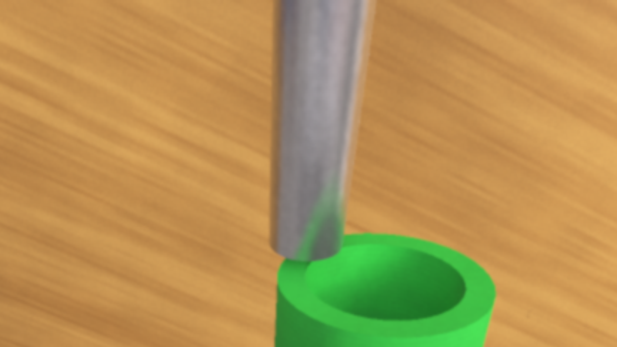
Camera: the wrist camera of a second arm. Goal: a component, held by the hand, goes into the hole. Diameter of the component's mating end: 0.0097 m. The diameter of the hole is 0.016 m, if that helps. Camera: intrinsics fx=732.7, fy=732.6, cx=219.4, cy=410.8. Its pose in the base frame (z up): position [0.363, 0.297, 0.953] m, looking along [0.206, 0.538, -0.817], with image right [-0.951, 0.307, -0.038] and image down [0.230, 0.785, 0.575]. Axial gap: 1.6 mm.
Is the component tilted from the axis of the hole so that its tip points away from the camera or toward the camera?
Away

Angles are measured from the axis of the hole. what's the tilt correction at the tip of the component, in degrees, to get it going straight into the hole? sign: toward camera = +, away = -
+3°

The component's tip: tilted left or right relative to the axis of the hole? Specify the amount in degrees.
Left, 1 degree

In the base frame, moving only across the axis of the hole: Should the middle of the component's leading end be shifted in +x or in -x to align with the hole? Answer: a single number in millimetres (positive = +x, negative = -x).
-7.4

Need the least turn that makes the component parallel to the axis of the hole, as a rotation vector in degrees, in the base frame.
[3, -1, 0]

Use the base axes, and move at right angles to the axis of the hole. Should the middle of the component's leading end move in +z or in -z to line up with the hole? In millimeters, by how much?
+z, 4.8 mm

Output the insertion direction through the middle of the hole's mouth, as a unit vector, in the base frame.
[0.30, 0.95, -0.06]

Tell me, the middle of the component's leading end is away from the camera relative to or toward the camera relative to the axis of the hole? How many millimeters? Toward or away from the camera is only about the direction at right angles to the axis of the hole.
Away, 3.7 mm

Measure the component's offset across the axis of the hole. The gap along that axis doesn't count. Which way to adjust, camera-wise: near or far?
Near.

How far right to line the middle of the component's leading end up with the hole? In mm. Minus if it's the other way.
+8.4
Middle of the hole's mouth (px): (384, 279)
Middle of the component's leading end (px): (305, 242)
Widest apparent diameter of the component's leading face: 74 px
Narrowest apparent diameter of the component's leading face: 36 px
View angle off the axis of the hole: 62 degrees
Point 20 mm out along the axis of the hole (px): (414, 67)
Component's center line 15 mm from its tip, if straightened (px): (315, 93)
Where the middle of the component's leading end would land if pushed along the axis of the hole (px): (304, 257)
